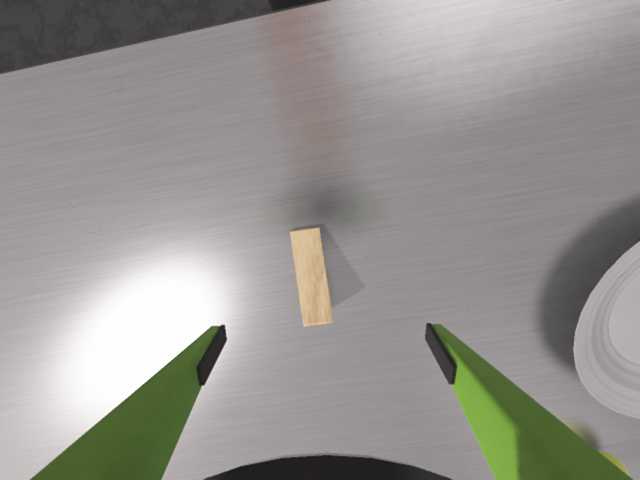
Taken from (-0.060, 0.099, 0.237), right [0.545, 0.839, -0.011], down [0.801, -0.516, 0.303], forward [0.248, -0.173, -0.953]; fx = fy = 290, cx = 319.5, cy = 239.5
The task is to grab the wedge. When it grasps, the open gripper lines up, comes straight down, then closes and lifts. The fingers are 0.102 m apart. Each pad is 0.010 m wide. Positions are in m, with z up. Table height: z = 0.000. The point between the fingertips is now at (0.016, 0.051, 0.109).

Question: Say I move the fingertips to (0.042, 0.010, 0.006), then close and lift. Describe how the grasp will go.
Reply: It's held firmly, and lifts cleanly.

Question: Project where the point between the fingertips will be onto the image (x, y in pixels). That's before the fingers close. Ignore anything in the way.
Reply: (301, 305)

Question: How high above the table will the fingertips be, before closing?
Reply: 0.006 m

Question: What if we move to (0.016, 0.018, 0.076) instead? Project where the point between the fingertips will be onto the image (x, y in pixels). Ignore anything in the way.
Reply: (281, 324)

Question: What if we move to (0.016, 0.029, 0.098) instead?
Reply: (292, 336)
